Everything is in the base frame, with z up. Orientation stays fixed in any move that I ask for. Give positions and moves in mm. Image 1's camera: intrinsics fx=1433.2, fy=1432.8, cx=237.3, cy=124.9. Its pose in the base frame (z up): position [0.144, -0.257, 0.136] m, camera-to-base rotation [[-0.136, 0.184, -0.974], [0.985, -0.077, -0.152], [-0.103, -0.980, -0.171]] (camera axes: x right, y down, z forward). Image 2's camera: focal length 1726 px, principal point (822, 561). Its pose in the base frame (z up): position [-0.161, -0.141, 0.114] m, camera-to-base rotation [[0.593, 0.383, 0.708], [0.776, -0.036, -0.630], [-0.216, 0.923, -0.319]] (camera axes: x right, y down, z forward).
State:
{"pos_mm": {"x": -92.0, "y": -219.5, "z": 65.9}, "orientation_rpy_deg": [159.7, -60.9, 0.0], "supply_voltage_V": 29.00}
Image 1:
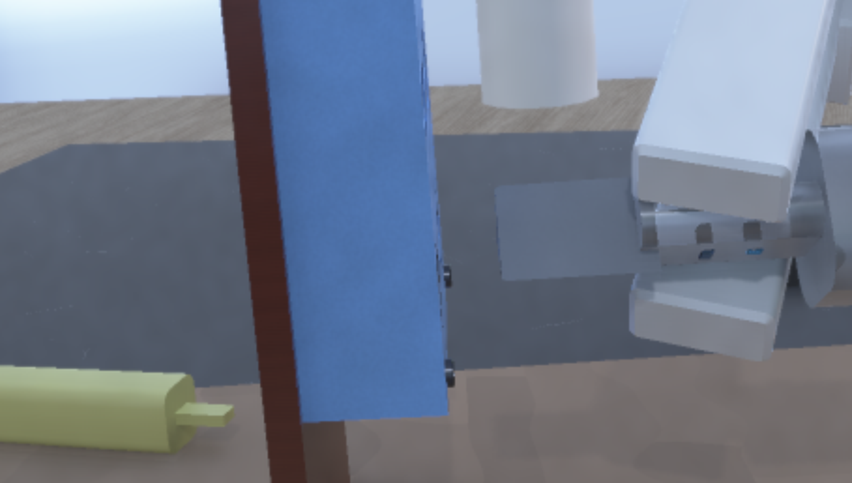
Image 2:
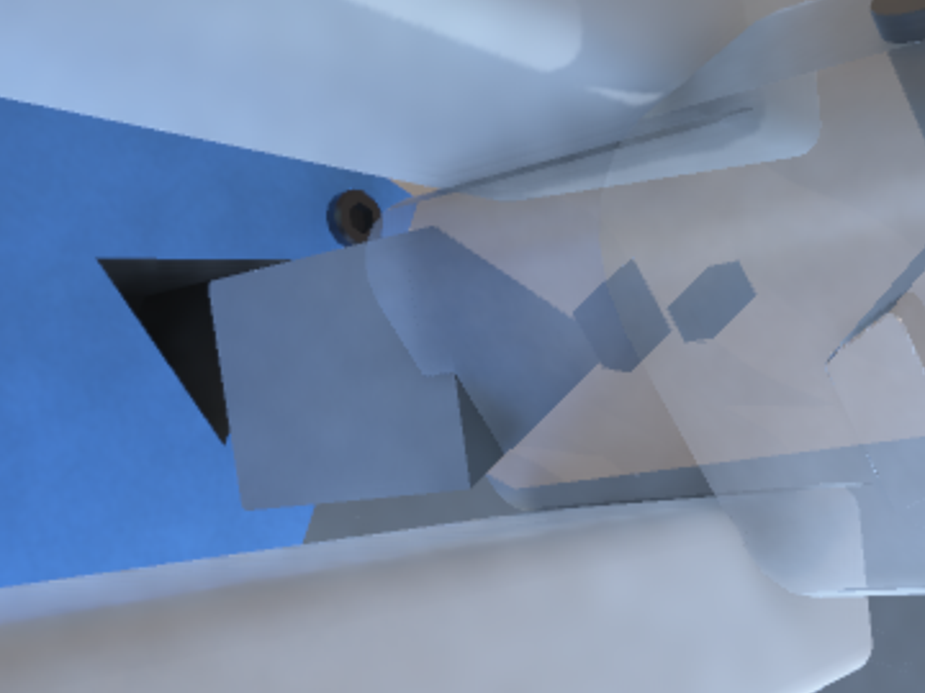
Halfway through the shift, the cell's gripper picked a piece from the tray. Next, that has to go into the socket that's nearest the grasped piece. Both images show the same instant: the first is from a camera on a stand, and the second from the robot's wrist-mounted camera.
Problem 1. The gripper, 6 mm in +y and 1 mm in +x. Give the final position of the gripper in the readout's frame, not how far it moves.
{"x": -91.0, "y": -213.5, "z": 65.9}
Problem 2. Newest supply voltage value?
29.00 V
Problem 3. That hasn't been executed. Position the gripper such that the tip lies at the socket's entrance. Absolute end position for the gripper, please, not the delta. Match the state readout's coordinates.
{"x": -93.9, "y": -230.2, "z": 59.4}
